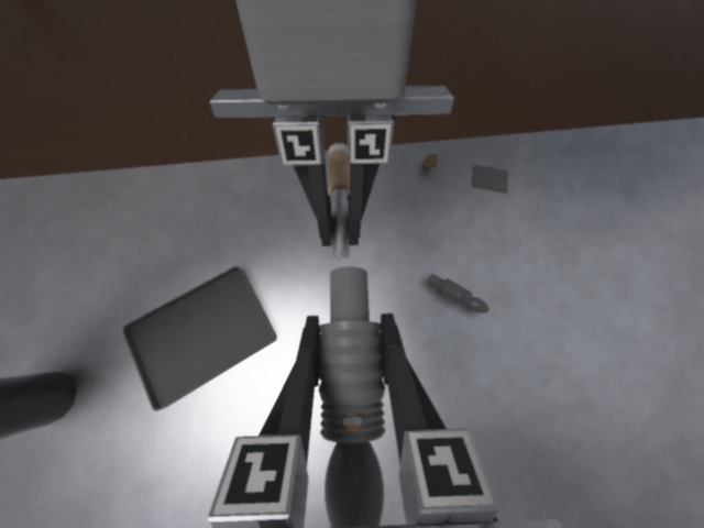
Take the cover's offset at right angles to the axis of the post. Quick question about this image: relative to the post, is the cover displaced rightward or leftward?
It's displaced rightward.
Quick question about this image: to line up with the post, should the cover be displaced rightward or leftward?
It should be displaced leftward.
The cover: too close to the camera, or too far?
Too close
